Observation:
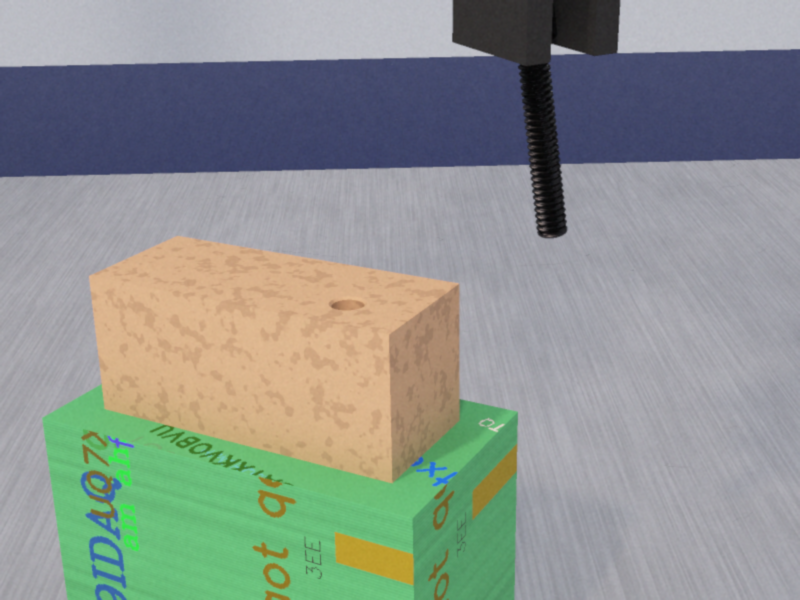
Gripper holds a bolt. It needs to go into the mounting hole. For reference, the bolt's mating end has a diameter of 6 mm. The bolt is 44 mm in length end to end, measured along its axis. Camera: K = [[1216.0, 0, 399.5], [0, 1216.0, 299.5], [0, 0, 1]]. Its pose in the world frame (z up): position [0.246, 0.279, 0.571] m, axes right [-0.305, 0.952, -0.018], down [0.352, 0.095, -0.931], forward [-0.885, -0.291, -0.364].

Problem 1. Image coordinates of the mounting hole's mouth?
(347, 303)
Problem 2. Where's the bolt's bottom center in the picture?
(552, 232)
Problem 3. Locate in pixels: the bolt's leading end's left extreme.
(537, 234)
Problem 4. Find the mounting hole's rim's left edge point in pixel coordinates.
(331, 303)
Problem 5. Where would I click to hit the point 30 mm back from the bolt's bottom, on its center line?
(535, 81)
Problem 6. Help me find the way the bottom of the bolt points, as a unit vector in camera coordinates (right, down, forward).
[0.15, 0.88, 0.44]
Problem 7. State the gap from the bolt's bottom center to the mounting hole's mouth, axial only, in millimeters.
9.6 mm
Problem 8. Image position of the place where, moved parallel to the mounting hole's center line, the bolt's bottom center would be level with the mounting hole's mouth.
(551, 279)
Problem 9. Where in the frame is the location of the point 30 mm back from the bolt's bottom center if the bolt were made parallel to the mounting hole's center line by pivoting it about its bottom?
(556, 75)
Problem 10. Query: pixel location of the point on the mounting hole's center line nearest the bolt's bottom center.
(346, 254)
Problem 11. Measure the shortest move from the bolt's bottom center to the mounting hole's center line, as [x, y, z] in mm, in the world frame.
[22.1, -33.9, 0.0]
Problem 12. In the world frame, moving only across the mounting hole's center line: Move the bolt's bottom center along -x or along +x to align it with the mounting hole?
+x
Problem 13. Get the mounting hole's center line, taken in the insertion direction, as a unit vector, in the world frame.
[0.00, 0.00, -1.00]
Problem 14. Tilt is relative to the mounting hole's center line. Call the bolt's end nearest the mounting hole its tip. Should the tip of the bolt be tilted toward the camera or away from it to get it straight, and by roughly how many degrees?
Toward the camera, 5°
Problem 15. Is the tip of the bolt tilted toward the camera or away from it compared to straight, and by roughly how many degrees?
Away from the camera, 5°
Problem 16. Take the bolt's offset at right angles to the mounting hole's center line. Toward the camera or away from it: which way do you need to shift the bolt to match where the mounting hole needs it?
Toward
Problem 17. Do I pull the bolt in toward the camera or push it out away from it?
Pull it in toward the camera, 12.2 mm.
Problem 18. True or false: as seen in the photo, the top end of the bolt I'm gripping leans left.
True
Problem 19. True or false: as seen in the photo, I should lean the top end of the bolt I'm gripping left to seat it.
False
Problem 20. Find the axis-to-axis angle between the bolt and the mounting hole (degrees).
9°
